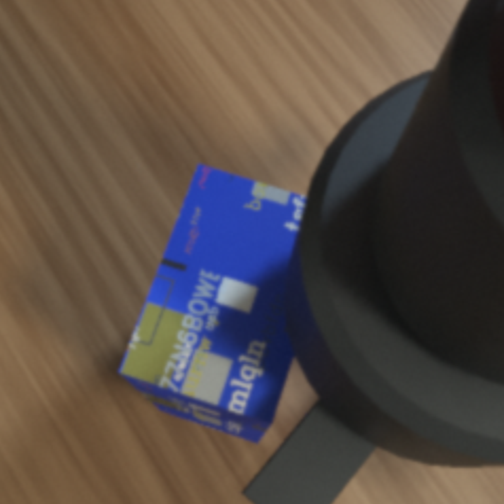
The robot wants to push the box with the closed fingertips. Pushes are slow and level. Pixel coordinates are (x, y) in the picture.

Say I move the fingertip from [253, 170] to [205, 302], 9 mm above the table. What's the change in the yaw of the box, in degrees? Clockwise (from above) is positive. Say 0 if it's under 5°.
-39
